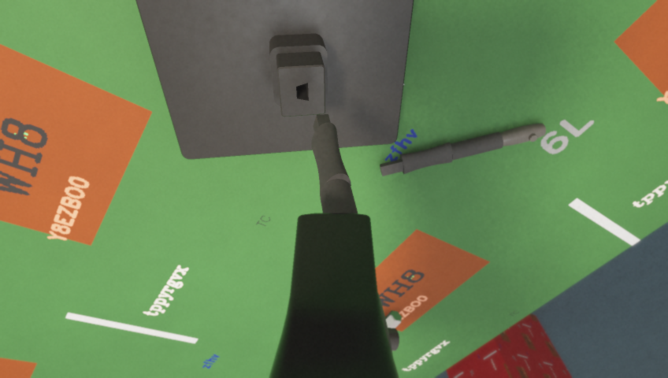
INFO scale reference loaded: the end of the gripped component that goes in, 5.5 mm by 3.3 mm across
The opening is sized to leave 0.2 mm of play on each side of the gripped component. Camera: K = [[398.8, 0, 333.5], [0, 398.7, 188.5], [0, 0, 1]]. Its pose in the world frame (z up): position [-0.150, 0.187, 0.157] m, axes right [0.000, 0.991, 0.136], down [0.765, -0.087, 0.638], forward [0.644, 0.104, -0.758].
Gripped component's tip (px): [320, 121]
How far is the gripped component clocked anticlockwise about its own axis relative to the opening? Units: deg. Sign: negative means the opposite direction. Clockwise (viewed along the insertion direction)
-17
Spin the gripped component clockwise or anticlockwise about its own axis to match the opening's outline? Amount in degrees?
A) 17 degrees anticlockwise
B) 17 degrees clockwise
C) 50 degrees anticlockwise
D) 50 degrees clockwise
A
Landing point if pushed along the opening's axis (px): [315, 98]
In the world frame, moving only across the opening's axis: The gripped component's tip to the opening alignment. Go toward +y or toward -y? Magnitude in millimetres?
-y, 3.9 mm
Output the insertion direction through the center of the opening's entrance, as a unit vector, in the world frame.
[0.00, 0.00, -1.00]
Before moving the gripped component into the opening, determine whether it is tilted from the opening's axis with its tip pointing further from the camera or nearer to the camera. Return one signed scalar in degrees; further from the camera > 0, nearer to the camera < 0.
1
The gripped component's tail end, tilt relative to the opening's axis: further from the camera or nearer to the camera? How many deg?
Nearer, 1 degree
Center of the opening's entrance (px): [302, 92]
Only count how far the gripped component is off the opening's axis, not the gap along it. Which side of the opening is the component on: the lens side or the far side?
the far side
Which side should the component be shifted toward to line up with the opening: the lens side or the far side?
the lens side
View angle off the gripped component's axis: 30 degrees
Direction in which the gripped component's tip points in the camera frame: [-0.13, -0.63, 0.77]
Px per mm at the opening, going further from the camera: 3.0
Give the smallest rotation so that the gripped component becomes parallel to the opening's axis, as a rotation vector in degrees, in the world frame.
[0, 1, 0]
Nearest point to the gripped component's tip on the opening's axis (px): [306, 114]
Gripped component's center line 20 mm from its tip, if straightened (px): [329, 162]
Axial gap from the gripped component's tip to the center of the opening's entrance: 13.7 mm
